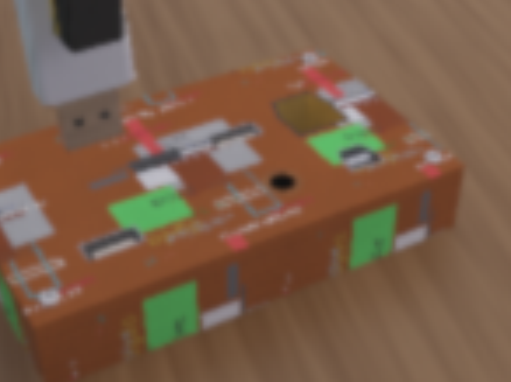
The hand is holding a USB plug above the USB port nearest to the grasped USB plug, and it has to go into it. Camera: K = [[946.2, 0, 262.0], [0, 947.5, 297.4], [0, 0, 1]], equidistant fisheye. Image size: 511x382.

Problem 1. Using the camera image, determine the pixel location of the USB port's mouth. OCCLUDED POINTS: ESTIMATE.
(112, 242)

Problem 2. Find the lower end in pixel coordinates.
(92, 139)

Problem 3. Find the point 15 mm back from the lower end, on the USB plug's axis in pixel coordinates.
(81, 71)

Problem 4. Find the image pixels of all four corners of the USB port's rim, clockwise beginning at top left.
(80, 246), (133, 226), (143, 239), (89, 259)

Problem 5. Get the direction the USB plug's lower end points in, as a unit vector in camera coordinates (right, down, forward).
[0.05, 0.76, 0.65]

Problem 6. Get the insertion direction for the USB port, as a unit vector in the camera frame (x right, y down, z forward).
[-0.01, 0.72, 0.69]

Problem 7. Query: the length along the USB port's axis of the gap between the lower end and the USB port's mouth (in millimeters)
23 mm

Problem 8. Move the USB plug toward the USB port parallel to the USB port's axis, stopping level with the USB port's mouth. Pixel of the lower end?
(104, 230)

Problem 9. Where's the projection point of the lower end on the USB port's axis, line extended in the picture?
(101, 150)

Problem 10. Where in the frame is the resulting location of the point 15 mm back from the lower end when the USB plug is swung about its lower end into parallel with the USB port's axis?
(85, 73)

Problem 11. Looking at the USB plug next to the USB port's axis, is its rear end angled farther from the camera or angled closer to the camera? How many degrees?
Farther, 4 deg

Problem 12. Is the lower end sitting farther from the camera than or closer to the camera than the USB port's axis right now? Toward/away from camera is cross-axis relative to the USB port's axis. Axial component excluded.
Farther

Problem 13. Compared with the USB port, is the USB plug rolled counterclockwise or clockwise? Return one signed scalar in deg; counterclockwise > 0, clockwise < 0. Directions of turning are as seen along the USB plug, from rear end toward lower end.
-4
